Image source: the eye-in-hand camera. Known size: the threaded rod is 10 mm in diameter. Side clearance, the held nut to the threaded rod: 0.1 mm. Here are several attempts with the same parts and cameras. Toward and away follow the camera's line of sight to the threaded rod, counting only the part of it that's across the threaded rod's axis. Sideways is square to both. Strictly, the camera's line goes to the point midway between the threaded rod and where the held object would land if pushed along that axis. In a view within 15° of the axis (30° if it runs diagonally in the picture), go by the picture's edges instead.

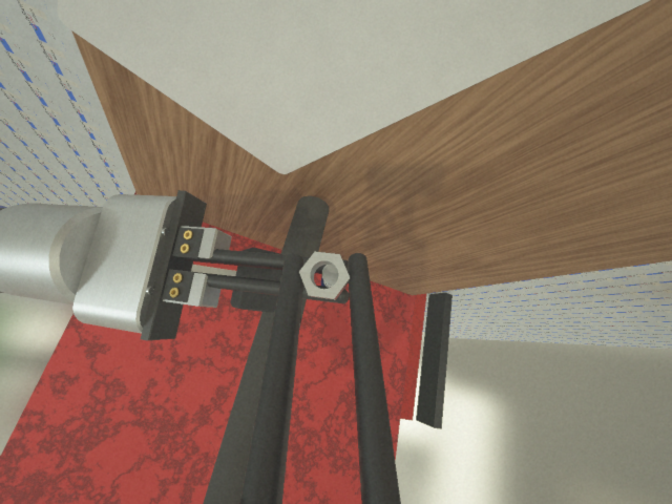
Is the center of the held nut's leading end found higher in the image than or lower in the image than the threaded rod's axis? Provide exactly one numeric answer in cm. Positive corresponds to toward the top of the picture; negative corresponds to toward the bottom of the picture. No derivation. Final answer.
-0.29

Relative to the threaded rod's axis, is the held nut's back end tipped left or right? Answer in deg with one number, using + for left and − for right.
5

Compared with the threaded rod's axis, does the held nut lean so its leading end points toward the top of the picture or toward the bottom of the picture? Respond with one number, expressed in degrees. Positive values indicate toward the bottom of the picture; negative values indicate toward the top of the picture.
0

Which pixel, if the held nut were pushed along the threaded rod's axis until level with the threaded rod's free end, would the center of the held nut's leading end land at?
(327, 280)

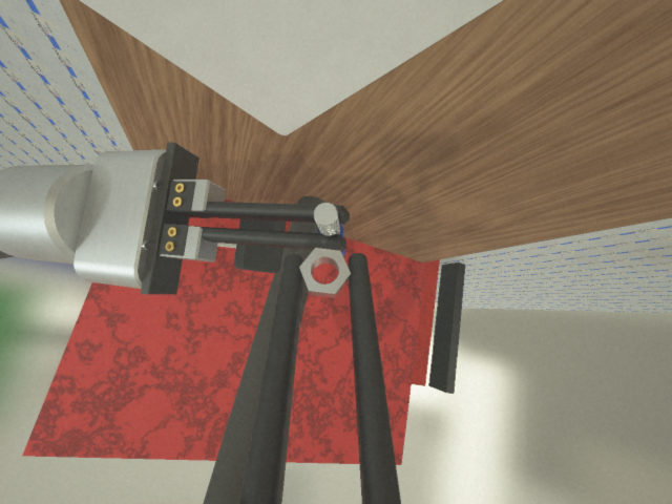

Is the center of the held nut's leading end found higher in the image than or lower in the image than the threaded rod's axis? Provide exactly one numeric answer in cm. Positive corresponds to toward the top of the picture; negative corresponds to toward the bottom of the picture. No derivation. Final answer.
-2.48

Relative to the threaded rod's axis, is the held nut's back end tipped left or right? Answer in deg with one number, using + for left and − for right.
-2

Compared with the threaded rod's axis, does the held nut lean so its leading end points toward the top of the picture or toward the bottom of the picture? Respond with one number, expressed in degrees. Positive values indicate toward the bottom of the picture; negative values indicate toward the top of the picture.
12

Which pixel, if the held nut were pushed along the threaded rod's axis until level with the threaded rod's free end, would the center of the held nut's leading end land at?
(326, 276)

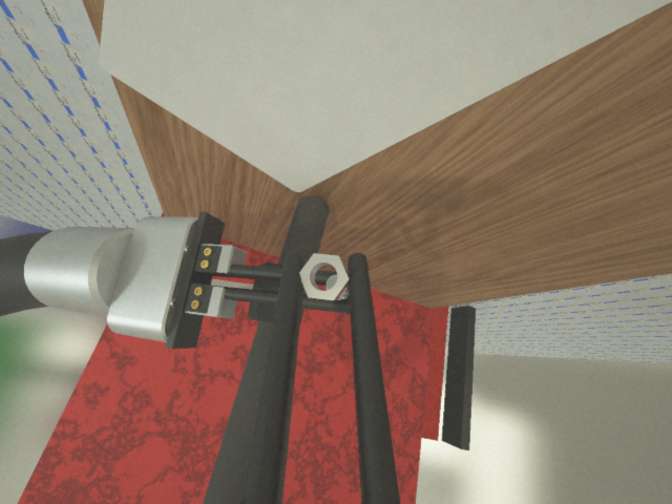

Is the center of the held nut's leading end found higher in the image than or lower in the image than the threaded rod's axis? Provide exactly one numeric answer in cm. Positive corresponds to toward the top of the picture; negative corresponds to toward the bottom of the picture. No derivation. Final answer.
-0.05

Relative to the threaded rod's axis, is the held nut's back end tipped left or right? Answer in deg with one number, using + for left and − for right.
5

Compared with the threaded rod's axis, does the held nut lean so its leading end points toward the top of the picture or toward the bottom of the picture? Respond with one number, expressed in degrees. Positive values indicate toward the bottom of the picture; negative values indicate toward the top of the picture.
-6

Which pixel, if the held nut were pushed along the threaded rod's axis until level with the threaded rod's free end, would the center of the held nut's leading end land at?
(331, 286)

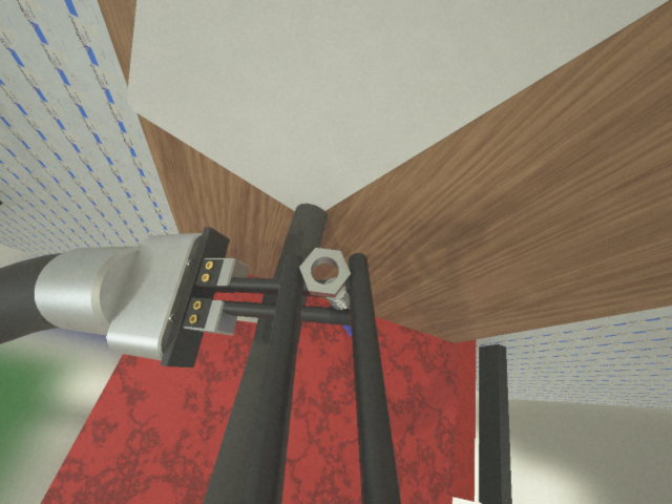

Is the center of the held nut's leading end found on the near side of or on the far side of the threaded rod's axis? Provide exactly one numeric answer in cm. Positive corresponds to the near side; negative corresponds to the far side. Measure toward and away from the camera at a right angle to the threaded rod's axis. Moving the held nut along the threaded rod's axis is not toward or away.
-0.18

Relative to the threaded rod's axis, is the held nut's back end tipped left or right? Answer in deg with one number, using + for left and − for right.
-5

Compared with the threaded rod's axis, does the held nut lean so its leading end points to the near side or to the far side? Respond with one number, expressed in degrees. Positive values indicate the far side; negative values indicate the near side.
6

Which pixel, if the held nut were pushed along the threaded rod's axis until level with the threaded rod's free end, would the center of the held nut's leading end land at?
(331, 285)

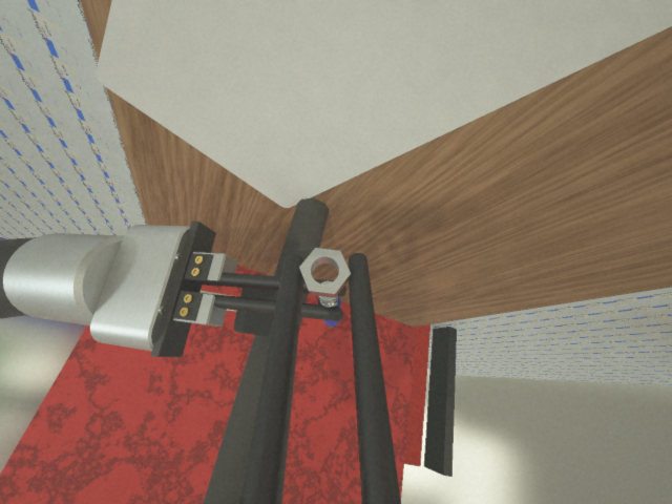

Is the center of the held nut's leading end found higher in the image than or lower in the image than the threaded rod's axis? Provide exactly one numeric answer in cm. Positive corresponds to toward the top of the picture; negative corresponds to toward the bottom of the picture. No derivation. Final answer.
0.00

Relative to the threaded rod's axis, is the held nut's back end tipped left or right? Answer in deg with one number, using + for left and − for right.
0

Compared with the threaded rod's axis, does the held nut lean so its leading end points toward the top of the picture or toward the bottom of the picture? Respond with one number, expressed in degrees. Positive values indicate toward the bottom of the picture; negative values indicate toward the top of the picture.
0

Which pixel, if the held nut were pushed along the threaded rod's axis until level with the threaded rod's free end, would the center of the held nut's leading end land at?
(327, 290)
